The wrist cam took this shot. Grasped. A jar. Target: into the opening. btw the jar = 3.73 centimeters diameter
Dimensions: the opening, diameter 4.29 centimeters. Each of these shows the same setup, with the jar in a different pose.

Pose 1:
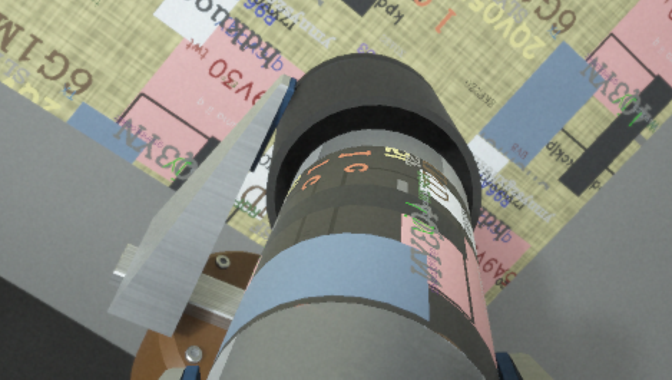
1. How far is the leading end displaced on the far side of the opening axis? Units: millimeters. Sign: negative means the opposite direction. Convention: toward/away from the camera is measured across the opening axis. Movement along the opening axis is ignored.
1
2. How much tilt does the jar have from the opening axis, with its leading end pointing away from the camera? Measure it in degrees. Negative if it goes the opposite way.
1.7

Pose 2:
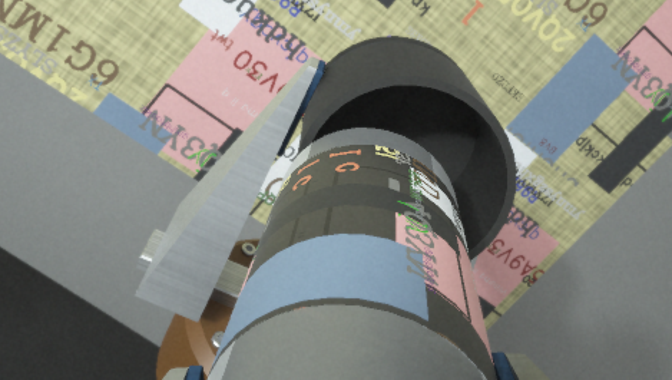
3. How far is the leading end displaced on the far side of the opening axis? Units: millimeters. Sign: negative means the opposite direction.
4

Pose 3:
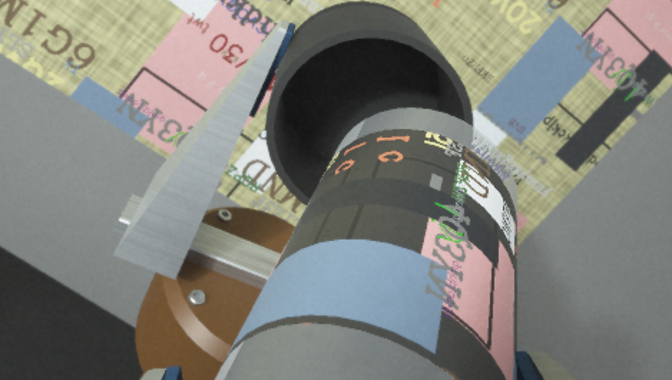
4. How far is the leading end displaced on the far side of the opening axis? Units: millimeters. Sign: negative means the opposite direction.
9
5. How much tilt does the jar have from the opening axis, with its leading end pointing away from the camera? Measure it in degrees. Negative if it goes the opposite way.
-2.5

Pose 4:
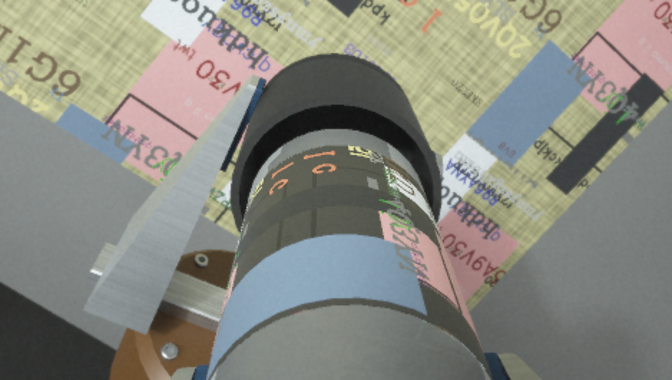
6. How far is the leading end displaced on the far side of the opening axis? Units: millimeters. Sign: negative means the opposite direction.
0
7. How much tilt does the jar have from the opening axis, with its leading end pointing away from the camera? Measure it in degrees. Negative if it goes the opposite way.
0.0

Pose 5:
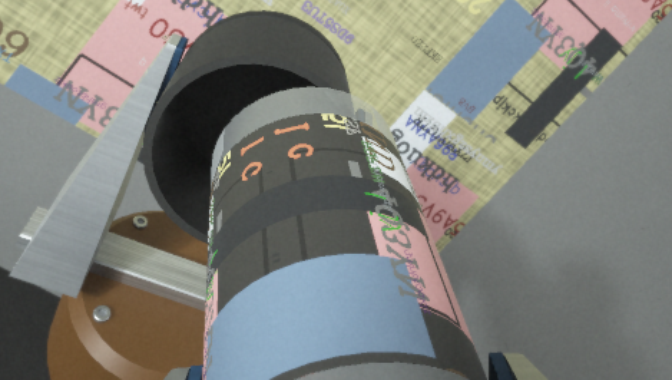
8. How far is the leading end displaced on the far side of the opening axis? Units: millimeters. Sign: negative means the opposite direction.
-3
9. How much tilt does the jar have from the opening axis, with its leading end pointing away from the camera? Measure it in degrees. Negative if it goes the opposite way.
-11.2

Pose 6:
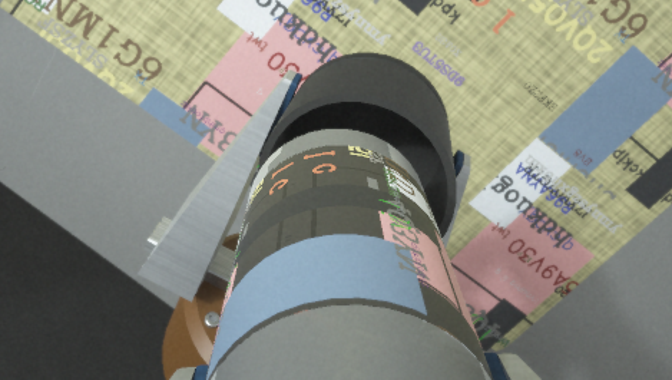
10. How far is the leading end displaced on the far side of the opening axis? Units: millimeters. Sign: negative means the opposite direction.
-2
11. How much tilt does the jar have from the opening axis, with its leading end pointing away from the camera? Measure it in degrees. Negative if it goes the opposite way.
2.5

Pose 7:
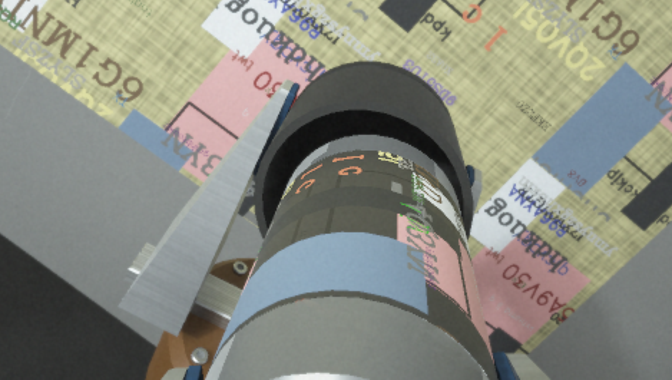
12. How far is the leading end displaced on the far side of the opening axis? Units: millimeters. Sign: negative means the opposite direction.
1
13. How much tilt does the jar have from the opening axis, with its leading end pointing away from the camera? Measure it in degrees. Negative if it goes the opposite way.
0.0
